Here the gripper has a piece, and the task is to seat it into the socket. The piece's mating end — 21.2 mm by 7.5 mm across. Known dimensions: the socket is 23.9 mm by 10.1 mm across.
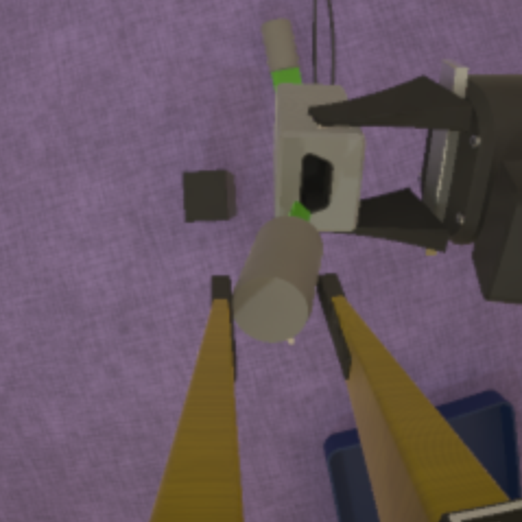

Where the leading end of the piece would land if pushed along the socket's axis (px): (293, 211)
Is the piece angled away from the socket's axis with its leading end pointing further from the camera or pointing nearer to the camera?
Further
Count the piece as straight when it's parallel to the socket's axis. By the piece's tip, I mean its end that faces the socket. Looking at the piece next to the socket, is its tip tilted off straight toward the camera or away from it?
Its tip is tilted off away from the camera.
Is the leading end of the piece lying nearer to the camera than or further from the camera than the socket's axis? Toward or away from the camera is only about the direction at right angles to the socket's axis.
Further
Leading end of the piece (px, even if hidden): (294, 227)
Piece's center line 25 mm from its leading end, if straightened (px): (297, 266)
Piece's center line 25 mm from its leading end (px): (284, 261)
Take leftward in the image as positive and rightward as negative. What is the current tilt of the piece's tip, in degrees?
-9°
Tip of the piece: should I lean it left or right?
Left.
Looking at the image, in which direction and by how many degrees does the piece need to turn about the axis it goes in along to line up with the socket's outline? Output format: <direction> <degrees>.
counterclockwise 16
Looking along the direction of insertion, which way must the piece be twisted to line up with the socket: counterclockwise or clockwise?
counterclockwise
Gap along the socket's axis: 11.9 mm
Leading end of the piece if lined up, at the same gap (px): (318, 200)
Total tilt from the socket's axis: 10 degrees
